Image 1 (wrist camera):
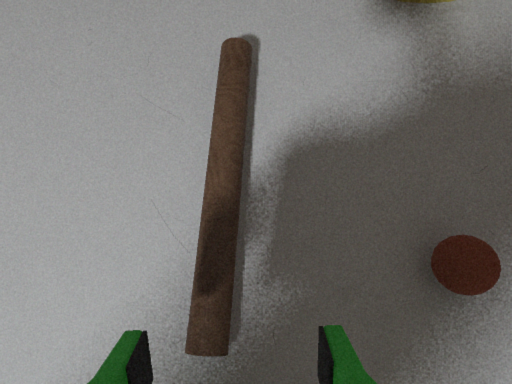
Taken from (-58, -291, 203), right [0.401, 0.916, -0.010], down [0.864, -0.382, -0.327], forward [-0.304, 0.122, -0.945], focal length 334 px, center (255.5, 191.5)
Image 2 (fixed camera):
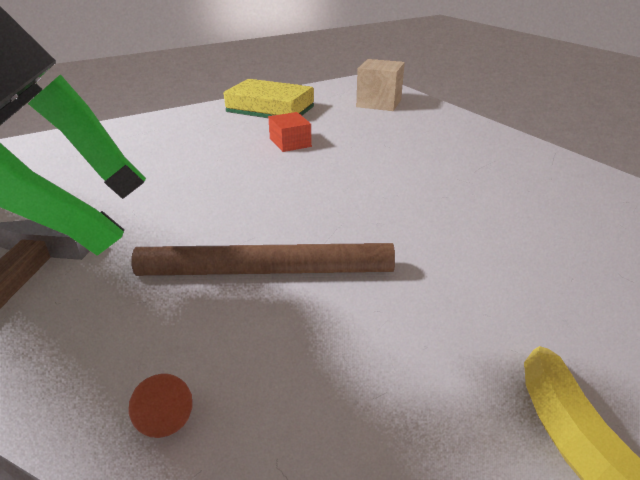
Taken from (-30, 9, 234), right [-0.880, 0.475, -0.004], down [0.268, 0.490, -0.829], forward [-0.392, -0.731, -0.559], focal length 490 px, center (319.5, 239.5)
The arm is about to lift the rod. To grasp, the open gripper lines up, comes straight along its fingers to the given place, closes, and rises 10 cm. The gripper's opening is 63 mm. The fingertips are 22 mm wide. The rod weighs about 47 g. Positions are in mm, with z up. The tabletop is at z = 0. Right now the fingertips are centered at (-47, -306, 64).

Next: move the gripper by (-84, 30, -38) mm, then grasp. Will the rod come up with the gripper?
No

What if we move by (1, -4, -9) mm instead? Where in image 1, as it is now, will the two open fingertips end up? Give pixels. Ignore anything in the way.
(148, 360) and (306, 355)
